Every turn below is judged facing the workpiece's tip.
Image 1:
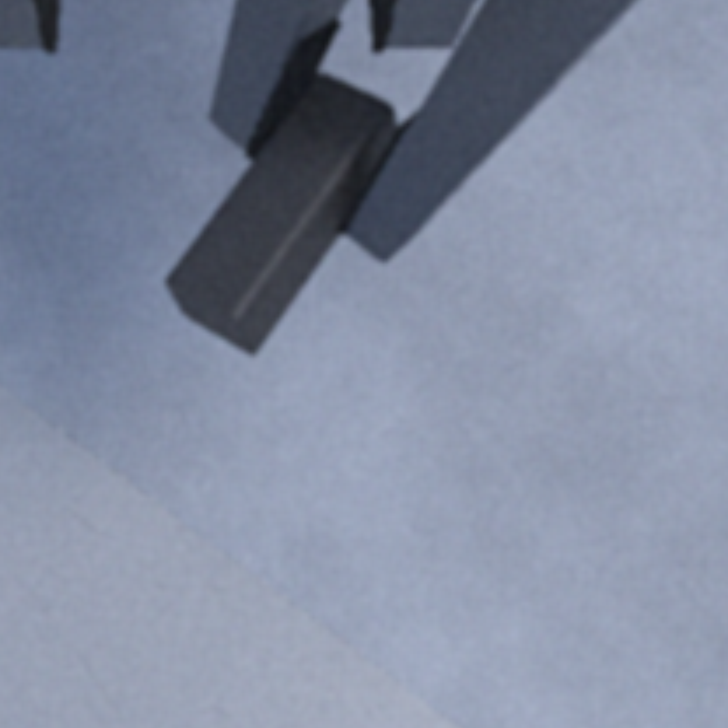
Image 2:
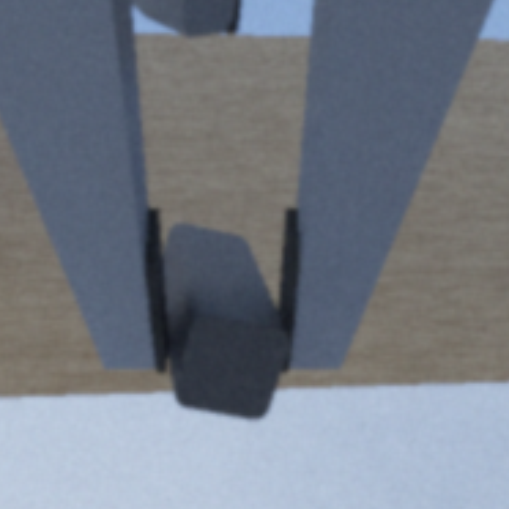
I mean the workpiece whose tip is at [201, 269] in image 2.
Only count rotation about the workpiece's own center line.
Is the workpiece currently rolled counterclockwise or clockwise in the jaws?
counterclockwise
